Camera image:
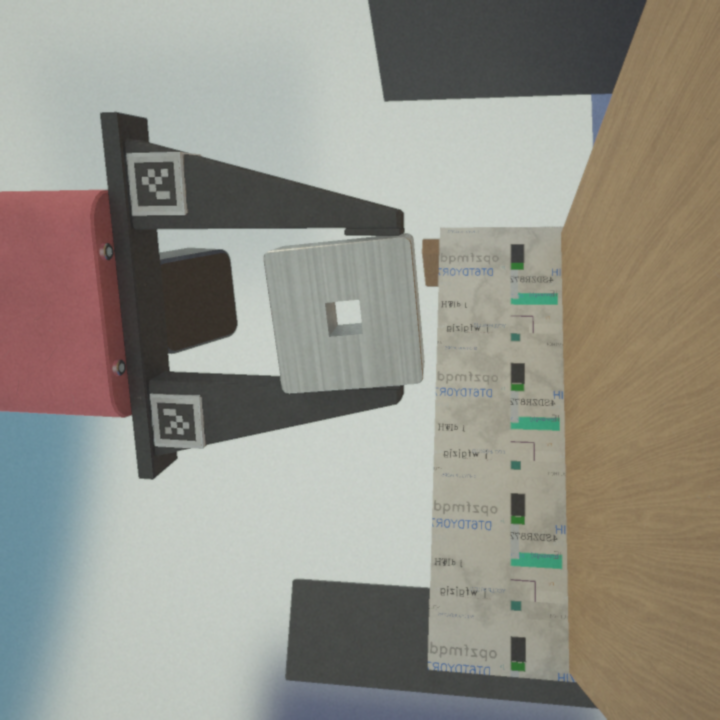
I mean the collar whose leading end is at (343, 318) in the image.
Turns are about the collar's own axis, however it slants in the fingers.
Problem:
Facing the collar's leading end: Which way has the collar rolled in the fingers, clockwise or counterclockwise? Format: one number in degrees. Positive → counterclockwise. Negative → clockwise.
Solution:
5.4
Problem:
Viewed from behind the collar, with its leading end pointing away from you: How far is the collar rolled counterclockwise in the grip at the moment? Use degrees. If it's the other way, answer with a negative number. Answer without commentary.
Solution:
-5.4
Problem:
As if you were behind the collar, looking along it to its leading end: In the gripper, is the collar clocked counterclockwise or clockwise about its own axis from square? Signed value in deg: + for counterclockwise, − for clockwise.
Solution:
-5.4
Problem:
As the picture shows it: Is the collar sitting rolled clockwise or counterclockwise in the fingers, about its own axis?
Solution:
Counterclockwise
